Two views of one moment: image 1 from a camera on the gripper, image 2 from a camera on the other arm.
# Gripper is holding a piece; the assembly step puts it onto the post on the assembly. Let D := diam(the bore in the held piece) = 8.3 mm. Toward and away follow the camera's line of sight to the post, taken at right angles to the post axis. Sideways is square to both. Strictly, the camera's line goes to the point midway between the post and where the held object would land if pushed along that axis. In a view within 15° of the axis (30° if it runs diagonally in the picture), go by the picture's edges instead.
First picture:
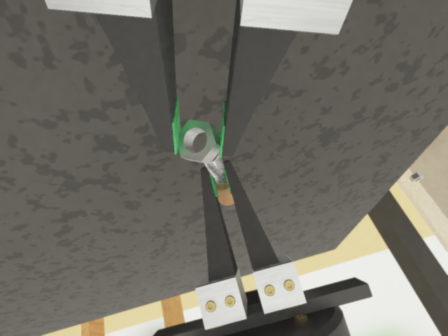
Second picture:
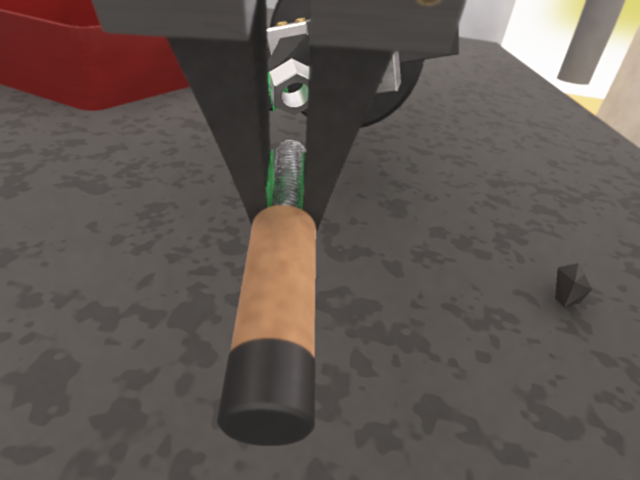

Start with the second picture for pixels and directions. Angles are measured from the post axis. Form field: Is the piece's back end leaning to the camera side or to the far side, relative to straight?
The back end leans 10° to the camera side.

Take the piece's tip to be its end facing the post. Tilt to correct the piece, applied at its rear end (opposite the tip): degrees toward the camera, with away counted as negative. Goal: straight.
-10°

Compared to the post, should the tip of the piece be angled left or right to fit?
Left.

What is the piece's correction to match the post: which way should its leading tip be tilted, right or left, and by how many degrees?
Left, 16 degrees

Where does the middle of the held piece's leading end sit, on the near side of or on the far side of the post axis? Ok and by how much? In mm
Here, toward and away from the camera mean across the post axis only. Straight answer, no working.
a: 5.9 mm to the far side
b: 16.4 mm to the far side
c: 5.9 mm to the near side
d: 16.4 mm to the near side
c

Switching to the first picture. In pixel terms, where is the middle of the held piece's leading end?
[203, 144]

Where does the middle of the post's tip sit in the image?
[210, 154]

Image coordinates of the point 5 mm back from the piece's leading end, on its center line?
[197, 141]

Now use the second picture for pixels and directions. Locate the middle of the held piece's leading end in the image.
[295, 95]

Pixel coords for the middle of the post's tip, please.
[291, 152]

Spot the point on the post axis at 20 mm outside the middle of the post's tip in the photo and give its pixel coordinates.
[294, 116]

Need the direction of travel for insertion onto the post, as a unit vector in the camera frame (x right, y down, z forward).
[-0.01, 0.69, -0.72]

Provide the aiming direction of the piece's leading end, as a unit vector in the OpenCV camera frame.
[0.25, 0.80, -0.55]

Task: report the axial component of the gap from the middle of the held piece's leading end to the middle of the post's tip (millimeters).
21.4

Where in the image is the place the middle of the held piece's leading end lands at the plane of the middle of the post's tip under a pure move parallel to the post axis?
[292, 132]

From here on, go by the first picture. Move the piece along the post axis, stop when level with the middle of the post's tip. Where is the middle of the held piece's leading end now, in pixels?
[213, 166]

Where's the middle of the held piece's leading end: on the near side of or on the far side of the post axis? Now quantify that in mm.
5.9 mm to the near side

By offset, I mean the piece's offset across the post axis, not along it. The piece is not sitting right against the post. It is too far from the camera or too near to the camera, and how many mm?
Too near to the camera, by 5.9 mm.
